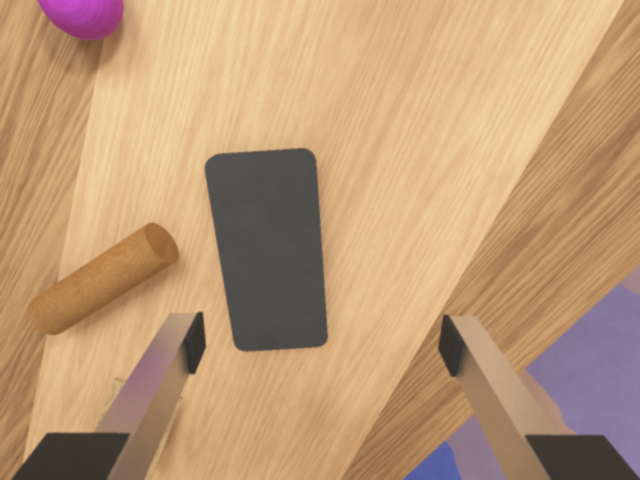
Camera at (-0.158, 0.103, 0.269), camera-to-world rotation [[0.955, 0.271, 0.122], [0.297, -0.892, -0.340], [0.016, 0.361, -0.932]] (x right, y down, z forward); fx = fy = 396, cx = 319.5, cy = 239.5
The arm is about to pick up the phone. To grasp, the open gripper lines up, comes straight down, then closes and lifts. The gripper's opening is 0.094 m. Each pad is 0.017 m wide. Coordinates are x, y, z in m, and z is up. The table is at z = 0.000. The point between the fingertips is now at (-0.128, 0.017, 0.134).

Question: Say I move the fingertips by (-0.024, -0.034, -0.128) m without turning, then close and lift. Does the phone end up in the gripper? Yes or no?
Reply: Yes
